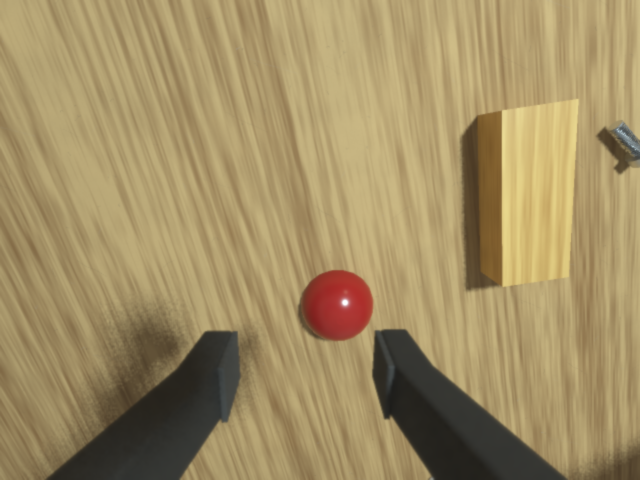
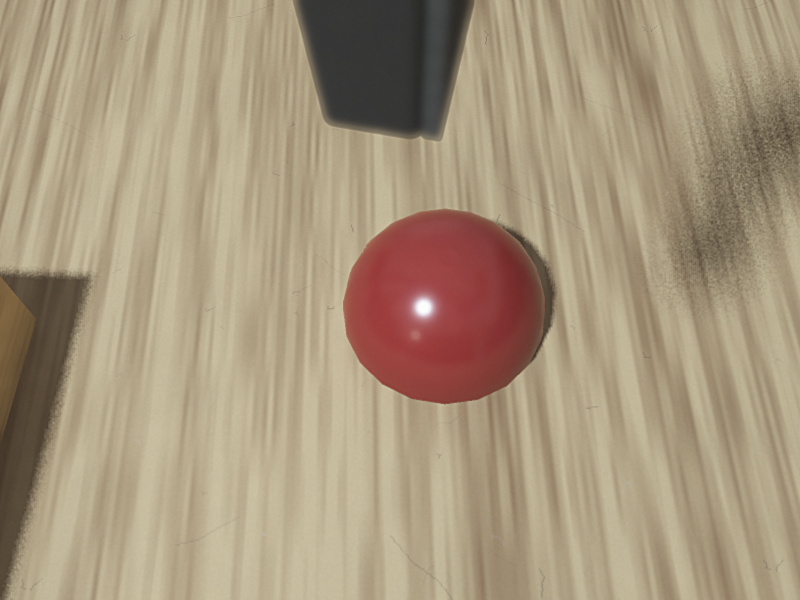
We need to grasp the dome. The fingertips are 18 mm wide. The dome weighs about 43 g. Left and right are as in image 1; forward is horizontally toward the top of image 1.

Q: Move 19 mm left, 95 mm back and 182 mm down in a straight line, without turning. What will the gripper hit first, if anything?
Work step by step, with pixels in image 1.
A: Path of the gripper's tip: (306, 353) to (287, 328)
Height above the table: 181 mm to -1 mm
After 170 mm, a finger hits the dome at (329, 322).
Answer: The dome
